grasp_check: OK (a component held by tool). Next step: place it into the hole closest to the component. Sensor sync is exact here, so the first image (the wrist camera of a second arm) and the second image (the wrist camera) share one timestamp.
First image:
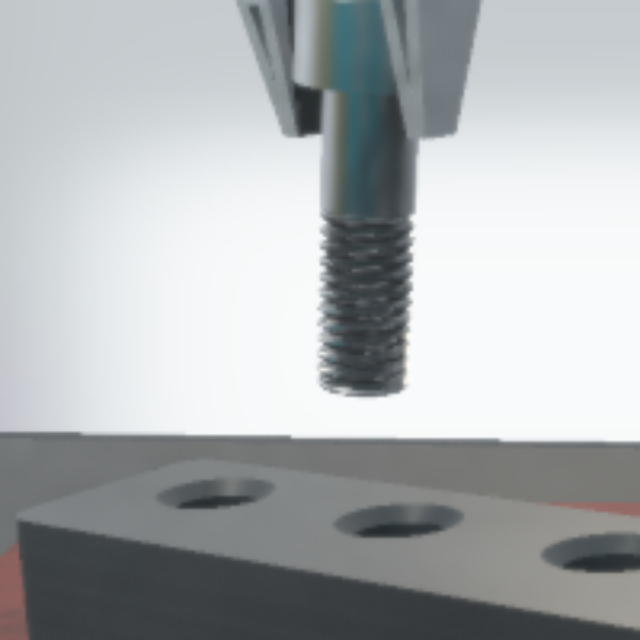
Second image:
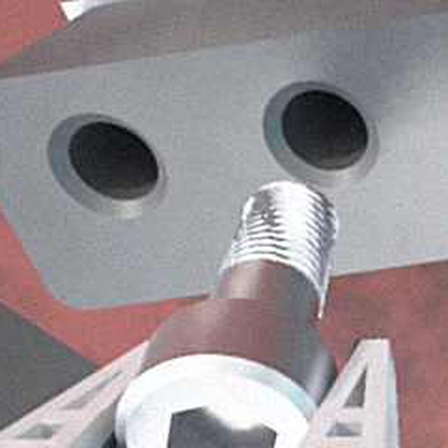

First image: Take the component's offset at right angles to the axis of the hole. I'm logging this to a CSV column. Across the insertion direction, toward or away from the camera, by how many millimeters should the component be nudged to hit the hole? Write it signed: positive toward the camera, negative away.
-3.2
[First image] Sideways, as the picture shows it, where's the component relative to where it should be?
Too far left
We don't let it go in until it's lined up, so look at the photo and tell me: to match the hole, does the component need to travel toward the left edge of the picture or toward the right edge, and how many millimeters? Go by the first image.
Toward the right edge, 3.3 mm
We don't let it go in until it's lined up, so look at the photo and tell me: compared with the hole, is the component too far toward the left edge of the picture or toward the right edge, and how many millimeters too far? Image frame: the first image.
Toward the left edge, 3.3 mm
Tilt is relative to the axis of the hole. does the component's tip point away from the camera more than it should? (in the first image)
yes
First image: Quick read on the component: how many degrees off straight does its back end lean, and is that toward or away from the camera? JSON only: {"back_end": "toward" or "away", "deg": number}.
{"back_end": "toward", "deg": 6.0}
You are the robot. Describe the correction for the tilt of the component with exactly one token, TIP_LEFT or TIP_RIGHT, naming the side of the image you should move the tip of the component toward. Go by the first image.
TIP_RIGHT
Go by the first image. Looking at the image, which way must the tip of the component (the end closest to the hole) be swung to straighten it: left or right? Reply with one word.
right
